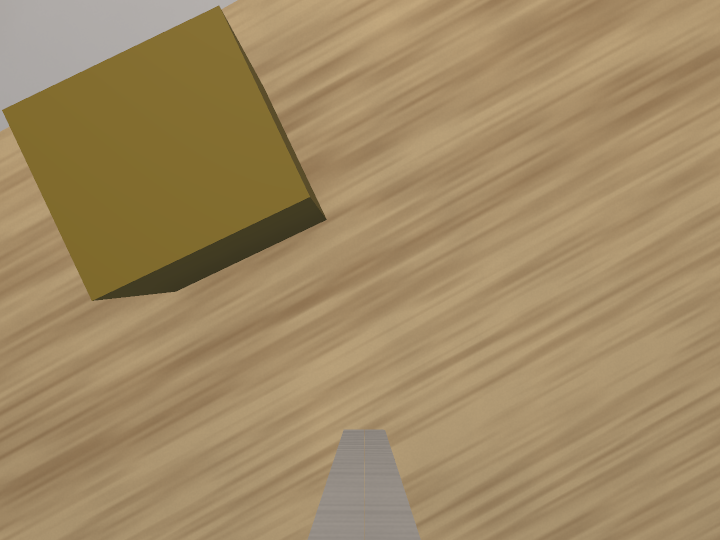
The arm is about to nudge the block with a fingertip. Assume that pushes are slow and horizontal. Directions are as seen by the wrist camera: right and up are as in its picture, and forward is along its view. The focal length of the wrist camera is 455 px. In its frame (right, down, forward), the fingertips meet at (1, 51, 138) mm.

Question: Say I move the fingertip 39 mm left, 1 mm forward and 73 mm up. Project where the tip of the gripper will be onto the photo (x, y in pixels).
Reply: (235, 200)

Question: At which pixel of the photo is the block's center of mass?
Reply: (193, 174)

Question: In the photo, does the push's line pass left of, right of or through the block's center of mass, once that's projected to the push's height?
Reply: Right of it

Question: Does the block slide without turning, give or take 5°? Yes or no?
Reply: No

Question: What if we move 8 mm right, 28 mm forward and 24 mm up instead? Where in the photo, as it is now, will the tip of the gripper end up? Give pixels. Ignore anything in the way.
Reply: (386, 346)

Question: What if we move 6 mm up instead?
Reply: (362, 420)

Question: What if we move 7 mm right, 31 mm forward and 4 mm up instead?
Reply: (382, 396)

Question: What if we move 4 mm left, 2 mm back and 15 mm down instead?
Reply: (350, 492)

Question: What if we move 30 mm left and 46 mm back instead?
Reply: (216, 523)

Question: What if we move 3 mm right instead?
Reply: (374, 438)
